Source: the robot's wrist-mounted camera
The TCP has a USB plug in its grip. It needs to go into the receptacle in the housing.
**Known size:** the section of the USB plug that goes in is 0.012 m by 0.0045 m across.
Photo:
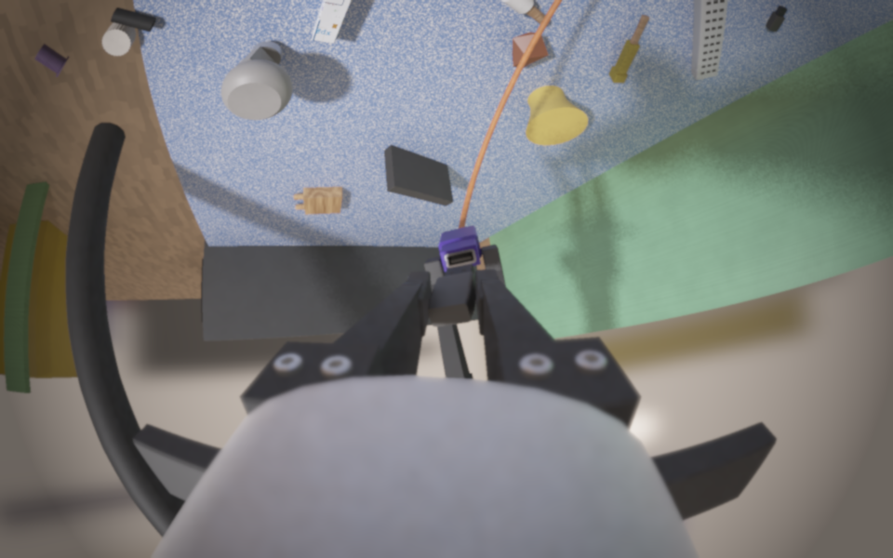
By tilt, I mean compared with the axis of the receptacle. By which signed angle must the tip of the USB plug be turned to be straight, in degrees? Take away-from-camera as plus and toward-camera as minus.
+8°

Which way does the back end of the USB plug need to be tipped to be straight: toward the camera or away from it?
The back end needs to be tipped toward the camera.

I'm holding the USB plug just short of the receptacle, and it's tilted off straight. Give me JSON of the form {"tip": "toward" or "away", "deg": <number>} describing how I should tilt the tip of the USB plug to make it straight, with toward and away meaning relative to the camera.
{"tip": "away", "deg": 8}

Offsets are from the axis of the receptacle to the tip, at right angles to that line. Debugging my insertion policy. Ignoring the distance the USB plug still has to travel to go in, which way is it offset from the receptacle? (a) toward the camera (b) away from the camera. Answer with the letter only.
b

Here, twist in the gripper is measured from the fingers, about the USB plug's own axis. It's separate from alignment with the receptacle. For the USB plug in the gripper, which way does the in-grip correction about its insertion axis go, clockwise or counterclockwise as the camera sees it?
clockwise

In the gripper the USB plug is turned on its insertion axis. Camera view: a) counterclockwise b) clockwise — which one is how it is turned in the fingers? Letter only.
a

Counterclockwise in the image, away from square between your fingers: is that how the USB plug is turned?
Yes

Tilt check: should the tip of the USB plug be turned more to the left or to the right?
left
